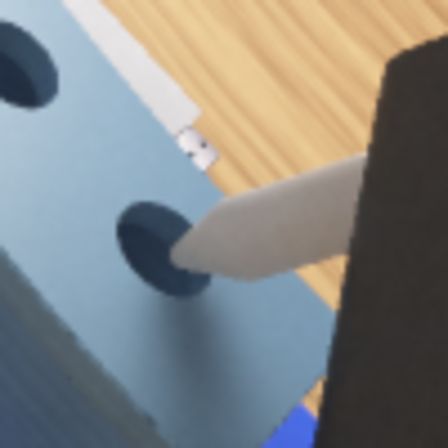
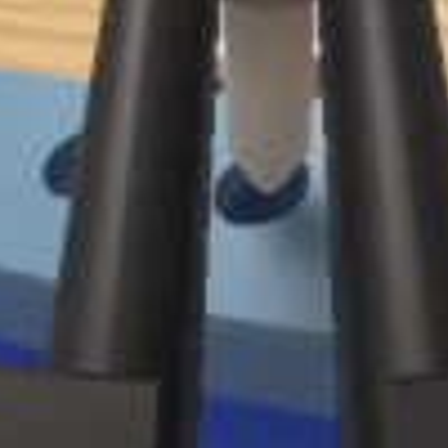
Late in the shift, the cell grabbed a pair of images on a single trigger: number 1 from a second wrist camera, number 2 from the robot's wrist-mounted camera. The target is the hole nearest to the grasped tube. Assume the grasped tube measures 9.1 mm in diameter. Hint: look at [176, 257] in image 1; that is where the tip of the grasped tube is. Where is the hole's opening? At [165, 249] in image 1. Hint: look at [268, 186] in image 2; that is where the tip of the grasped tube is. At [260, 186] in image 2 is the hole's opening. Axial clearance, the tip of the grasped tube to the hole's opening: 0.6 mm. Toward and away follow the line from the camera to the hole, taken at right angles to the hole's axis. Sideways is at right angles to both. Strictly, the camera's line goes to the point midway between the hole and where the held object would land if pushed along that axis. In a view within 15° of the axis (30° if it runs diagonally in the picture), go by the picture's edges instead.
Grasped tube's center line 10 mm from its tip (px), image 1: [254, 235]
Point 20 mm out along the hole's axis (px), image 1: [274, 150]
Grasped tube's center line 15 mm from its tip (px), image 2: [268, 103]
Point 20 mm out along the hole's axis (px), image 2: [189, 78]
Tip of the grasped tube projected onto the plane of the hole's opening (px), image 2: [270, 188]
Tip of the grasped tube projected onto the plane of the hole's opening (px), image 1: [173, 259]
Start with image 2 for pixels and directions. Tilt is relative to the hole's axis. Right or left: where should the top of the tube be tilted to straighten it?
left
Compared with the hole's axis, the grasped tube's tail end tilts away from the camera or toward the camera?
Toward
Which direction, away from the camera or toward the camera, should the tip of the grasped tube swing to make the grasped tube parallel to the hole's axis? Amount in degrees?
10.5° toward
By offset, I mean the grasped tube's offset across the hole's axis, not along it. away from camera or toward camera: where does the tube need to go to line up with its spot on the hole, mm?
away from camera, 1.1 mm
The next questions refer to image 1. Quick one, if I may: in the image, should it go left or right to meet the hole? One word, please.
left
